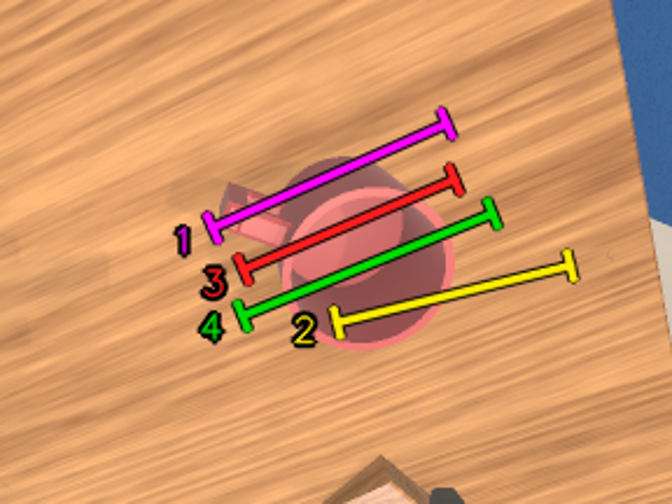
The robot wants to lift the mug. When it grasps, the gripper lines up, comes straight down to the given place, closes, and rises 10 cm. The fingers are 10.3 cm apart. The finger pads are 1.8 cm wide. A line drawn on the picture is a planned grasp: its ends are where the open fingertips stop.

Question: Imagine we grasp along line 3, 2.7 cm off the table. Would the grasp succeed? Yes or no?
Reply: Yes
